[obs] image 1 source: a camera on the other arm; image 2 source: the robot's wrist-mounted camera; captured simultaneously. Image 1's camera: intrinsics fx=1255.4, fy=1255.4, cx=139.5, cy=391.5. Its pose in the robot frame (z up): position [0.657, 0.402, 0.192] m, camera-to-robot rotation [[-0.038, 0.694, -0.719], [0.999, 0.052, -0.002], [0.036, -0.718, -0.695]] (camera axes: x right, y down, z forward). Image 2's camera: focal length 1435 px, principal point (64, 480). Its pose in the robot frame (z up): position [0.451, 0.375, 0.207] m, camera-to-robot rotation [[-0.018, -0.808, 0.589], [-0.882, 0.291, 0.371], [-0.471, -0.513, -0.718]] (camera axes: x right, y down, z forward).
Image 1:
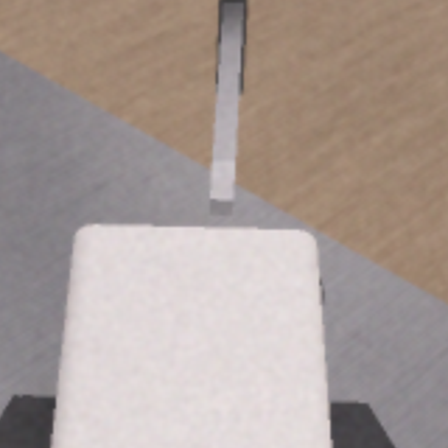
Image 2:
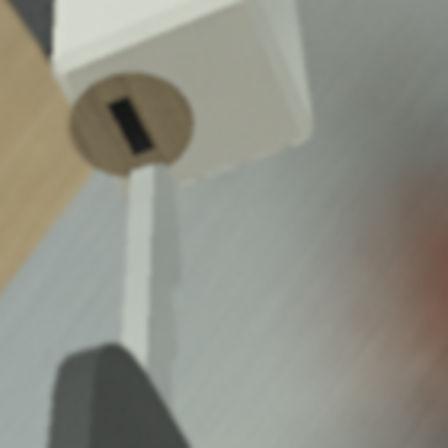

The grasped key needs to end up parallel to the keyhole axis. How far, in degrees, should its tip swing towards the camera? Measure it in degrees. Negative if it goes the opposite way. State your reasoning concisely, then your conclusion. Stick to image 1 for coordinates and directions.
Tip at (221, 207)
30 mm back along its center line: (231, 33)
If it were straight, that would be at (221, 33)
The difference has a component of 0.8 px away from the camera
At about 7.55 px/mm, that's 0.8 / 7.55 = 0.1 mm
Its tail end leans asin(0.1 / 30) = 0° that way
So: 0

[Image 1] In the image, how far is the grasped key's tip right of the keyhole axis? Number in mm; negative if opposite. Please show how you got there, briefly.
Tip at (221, 207), keyhole at (255, 298)
Gap along the axis ≈ 11.4 mm
Pushed straight in, it lands at (221, 289)
Its miss has a component of 33.7 px left
Scale that way ≈ 10.72 px/mm
Offset = 33.7 / 10.72 = 3.1 mm
So: -3.1

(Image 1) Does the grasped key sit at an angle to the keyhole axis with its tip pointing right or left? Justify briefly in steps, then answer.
Tip at (221, 207)
30 mm back along its center line: (231, 33)
If it were straight, that would be at (221, 33)
The difference has a component of 10.8 px right
At about 8.75 px/mm, that's 10.8 / 8.75 = 1.2 mm
Its tail end leans asin(1.2 / 30) = 2° that way, so its tip points left
So: Left

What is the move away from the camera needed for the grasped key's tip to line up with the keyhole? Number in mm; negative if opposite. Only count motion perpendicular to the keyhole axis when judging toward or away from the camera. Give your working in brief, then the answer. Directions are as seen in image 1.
Image 1: tip at (221, 207), keyhole at (255, 298)
Image 2: tip at (157, 175), keyhole at (131, 126)
Let g be the gap along the axis, d the offset away from image 1's camera, and s the offset to the right in image 1
s ≈ -3.1 mm
In image 1 it looks 9.1 mm out along the axis: 0.71 g - 0.7 d - 0.01 s = 9.1
In image 2 it looks 4.6 mm out along the axis: 0.57 g + 0.77 d + 0.28 s = 4.6
Solving: g = 11.4 mm, d = -1.4 mm
So: +1.4
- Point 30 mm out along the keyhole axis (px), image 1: (250, 102)
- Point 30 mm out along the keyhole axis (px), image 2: (132, 326)
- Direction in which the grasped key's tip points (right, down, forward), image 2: [0.06, -0.76, 0.64]
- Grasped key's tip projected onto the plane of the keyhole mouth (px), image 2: (155, 106)

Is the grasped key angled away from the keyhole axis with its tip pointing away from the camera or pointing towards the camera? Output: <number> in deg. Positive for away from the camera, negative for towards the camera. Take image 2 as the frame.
-1
